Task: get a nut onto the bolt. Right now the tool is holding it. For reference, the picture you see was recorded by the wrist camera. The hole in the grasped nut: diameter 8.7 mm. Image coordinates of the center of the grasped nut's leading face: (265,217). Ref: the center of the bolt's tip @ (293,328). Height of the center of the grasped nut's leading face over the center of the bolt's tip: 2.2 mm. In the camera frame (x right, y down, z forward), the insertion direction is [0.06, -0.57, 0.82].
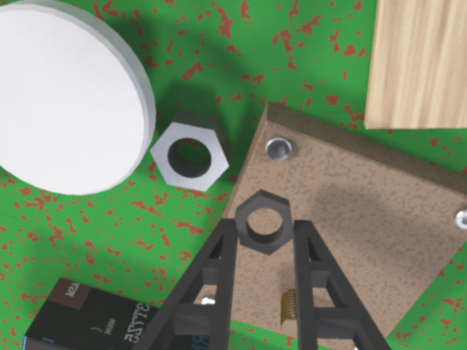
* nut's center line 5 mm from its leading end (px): (264,223)
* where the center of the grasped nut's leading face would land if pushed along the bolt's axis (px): (265,212)
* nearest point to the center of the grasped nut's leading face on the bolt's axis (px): (293,333)
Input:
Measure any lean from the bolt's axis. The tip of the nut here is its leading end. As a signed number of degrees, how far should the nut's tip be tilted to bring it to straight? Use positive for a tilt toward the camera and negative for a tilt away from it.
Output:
+17°
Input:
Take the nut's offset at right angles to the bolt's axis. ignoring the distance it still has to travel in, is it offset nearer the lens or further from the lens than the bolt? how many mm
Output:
nearer the lens, 41.2 mm
